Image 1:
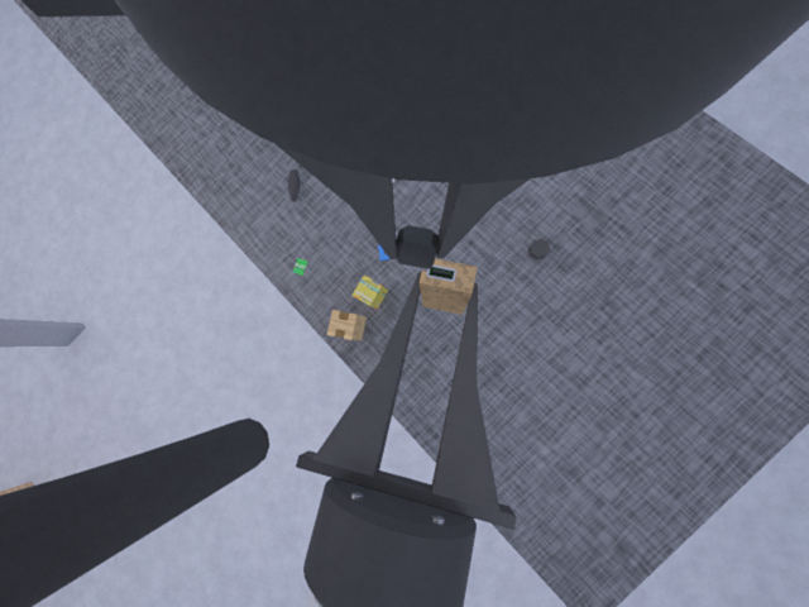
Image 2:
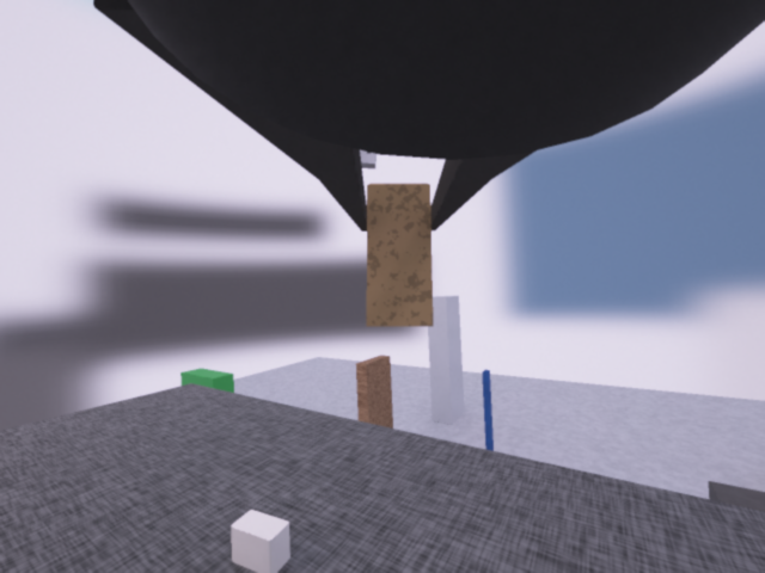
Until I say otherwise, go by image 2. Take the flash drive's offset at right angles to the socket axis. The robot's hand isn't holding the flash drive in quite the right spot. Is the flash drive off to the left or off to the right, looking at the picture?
It's off to the left.
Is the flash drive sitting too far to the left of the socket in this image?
Yes
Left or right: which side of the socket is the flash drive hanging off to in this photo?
left
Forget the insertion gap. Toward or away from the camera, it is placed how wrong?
Too much toward the camera
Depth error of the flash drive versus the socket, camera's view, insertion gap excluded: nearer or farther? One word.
nearer
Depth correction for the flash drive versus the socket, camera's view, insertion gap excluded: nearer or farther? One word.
farther
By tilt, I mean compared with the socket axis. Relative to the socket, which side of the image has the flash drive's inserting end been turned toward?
Left
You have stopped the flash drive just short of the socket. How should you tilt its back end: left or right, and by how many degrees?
Left, 5°
